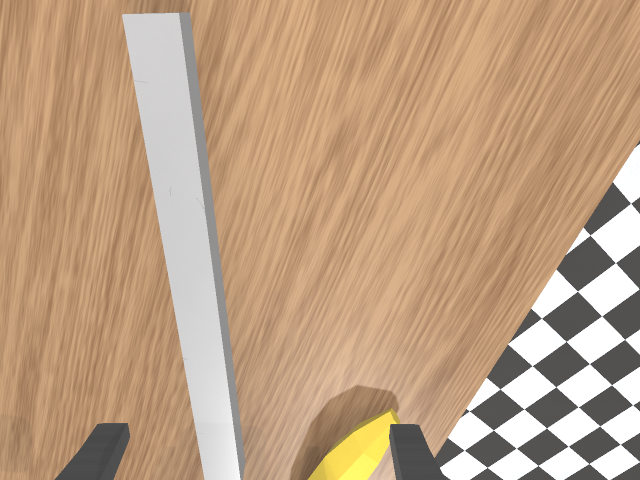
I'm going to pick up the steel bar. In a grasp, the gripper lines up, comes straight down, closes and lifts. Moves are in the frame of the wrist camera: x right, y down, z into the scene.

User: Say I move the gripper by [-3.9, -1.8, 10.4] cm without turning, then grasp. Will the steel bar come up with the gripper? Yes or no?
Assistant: Yes

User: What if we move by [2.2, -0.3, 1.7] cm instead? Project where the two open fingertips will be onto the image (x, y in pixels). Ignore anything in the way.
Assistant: [241, 394] and [466, 395]

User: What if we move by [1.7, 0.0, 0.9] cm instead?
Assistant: [214, 414] and [453, 415]
